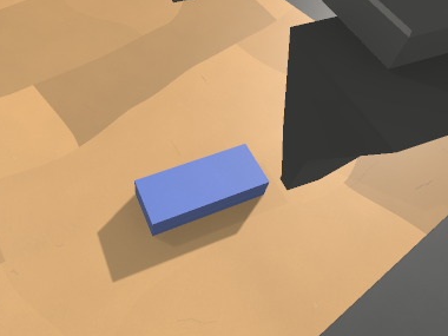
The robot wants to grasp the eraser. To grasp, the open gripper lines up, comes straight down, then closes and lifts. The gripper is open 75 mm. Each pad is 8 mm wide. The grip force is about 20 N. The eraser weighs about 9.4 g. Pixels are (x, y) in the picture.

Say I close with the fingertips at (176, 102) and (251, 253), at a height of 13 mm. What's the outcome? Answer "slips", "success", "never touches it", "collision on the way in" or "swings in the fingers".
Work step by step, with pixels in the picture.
Way in: clear.
Between the pads: nothing. They close 2 mm short of it.
Answer: never touches it
